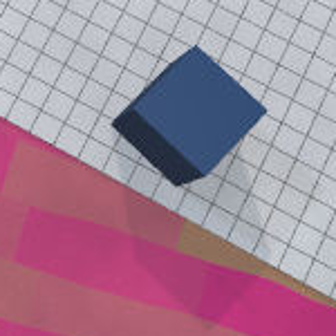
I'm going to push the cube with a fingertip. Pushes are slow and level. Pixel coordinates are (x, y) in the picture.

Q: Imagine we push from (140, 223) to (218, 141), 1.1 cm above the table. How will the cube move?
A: It slides, and turns counterclockwise by about 55° (seen from above).
